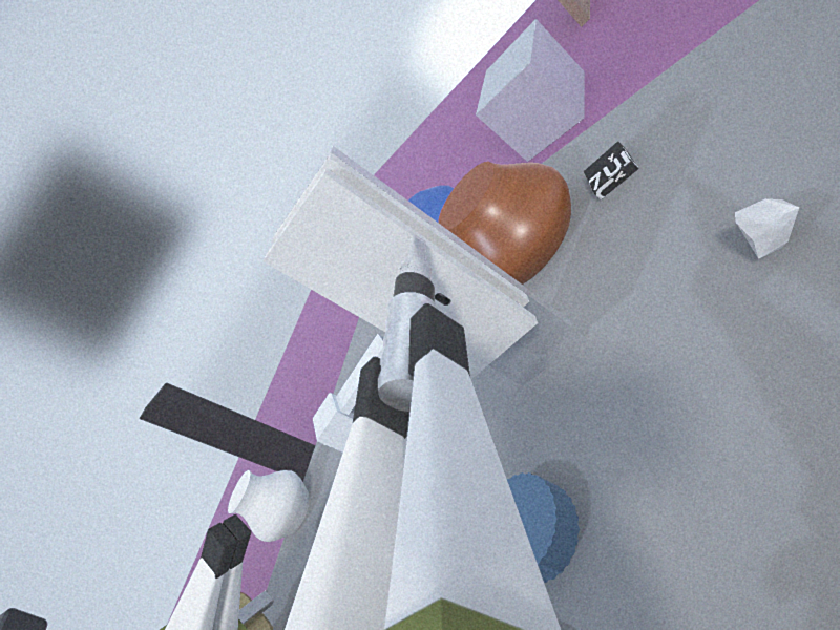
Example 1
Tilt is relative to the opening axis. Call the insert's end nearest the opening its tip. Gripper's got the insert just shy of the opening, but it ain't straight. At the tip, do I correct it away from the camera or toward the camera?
Away

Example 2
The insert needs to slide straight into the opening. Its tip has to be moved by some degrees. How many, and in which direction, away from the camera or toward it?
7 degrees, away from the camera.

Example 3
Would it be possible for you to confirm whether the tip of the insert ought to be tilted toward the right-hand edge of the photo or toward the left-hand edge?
It ought to be tilted toward the left-hand edge.

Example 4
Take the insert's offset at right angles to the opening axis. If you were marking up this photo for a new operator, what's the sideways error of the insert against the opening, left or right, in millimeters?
Left, 6.2 mm

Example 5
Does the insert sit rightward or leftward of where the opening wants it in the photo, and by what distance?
Leftward, 6.2 mm

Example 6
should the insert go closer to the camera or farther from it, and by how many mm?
farther from the camera, 27.7 mm

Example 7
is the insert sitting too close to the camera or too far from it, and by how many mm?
too close to the camera, 27.7 mm

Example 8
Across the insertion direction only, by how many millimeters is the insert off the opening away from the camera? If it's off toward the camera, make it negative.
-27.7 mm
